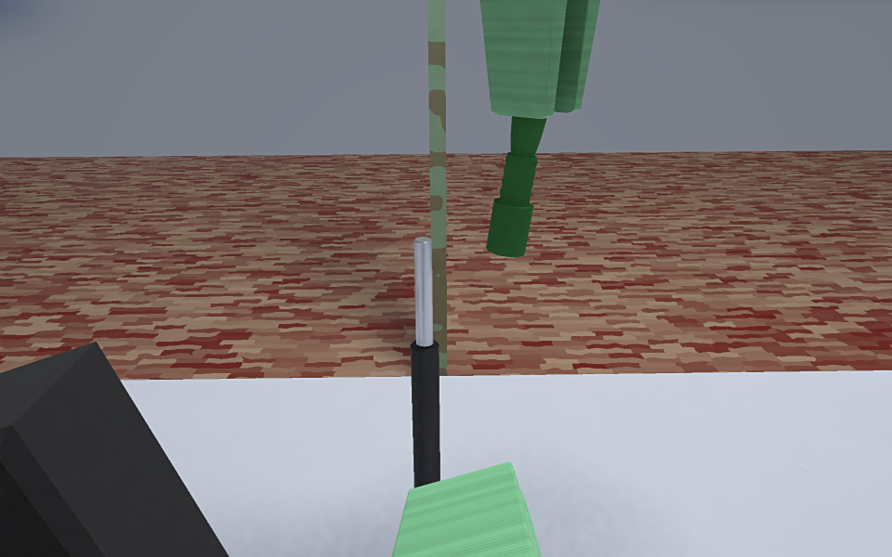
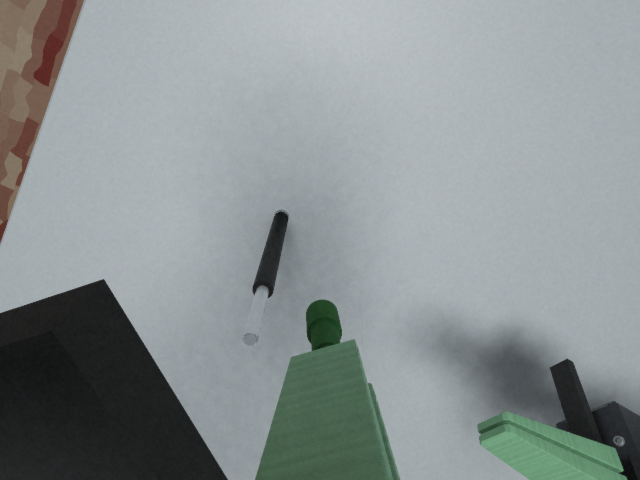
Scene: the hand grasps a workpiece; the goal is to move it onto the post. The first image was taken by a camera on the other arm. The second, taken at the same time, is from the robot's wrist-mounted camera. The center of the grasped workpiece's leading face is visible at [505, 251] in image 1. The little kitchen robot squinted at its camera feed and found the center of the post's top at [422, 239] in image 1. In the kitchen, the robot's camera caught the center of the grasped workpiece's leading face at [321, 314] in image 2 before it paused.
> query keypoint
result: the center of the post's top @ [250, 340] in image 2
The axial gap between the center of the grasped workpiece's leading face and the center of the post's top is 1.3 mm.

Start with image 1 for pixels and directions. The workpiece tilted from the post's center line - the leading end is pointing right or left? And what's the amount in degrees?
8 degrees left
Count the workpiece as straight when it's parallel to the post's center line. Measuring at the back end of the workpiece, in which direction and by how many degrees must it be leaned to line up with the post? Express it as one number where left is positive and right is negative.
+8°
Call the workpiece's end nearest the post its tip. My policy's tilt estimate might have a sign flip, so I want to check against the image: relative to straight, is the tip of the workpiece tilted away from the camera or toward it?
The tip is tilted toward the camera.
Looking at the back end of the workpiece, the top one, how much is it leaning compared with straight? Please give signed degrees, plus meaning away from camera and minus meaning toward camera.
+2°
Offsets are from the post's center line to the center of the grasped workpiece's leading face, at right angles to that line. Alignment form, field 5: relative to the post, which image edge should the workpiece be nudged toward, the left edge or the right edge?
Left edge
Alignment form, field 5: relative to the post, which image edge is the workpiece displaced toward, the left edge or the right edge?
Right edge
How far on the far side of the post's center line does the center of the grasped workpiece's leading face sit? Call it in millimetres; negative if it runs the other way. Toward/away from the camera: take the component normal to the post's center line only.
-15.7
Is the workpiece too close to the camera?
Yes.
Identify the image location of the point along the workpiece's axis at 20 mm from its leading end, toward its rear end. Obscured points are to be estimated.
[516, 185]
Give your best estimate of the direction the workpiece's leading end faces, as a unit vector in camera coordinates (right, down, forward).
[-0.14, 0.93, 0.33]
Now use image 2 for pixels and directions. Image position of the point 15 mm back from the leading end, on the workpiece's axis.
[324, 333]
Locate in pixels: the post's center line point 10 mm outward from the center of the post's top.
[245, 357]
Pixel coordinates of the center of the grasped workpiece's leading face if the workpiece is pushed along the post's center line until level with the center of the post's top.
[321, 312]
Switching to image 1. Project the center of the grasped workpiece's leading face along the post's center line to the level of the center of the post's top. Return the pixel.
[505, 255]
